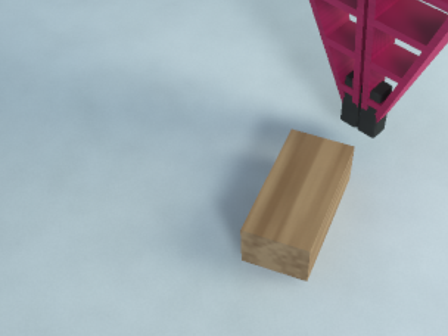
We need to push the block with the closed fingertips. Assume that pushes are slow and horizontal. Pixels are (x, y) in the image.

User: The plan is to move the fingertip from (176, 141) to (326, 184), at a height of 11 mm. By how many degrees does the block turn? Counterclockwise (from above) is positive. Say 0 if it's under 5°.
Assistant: -51
